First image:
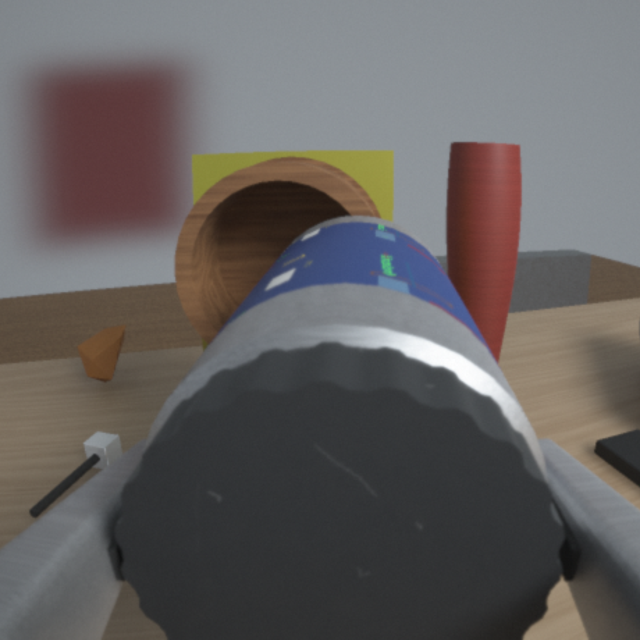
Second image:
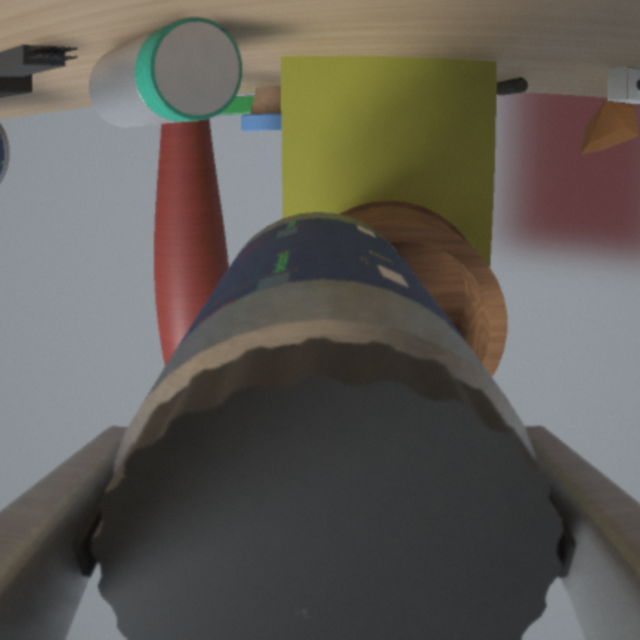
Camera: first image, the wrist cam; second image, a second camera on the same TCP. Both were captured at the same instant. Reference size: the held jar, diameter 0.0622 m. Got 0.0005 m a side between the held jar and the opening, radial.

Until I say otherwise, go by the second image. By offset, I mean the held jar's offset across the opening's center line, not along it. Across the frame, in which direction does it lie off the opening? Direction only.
left
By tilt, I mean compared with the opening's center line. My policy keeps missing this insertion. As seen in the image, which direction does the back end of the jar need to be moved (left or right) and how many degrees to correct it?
Left, 2 degrees
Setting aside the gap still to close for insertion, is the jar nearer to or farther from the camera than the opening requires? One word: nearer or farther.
nearer
